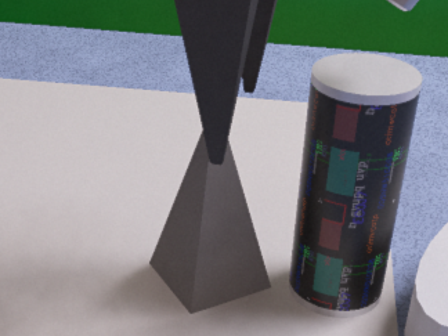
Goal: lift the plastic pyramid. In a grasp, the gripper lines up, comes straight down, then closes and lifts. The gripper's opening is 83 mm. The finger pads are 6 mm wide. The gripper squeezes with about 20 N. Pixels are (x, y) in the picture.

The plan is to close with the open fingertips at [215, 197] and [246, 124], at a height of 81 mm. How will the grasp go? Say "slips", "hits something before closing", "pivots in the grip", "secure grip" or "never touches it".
slips
